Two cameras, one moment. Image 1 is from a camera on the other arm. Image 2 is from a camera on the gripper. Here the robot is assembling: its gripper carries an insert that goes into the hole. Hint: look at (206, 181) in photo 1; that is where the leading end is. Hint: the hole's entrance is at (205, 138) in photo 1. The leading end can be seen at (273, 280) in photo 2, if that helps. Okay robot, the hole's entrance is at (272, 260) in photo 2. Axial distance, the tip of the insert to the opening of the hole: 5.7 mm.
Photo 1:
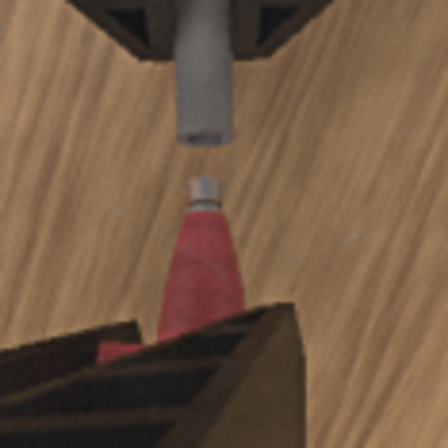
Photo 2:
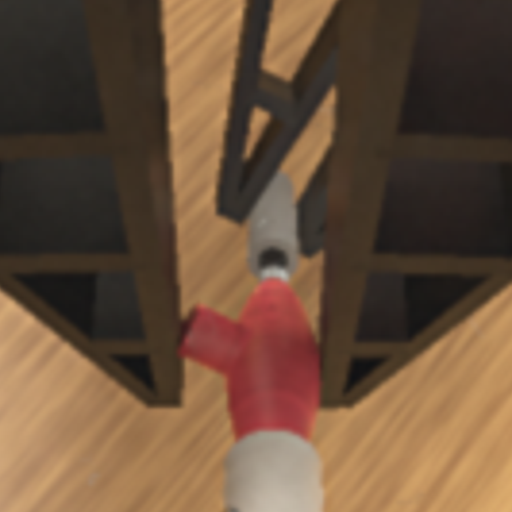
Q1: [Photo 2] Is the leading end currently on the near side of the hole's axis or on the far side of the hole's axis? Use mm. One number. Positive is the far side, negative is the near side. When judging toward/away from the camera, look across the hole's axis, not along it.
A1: 0.0
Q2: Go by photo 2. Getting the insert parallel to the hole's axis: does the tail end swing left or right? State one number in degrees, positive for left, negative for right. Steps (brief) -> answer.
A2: Leading end at (273, 280)
50 mm back along its center line: (272, 492)
If it were straight, that would be at (279, 508)
The difference has a component of 6.6 px left
At about 9.06 px/mm, that's 6.6 / 9.06 = 0.7 mm
Its tail end leans asin(0.7 / 50) = 1° that way, so its leading end points right
Final answer: -1
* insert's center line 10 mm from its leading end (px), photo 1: (204, 259)
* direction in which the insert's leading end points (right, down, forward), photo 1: [0.01, -0.96, 0.27]
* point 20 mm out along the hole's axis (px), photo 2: (274, 333)
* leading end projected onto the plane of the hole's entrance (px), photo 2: (273, 260)
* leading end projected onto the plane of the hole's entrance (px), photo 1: (205, 138)
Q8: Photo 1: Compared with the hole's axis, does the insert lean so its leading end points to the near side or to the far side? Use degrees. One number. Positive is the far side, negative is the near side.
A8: 2
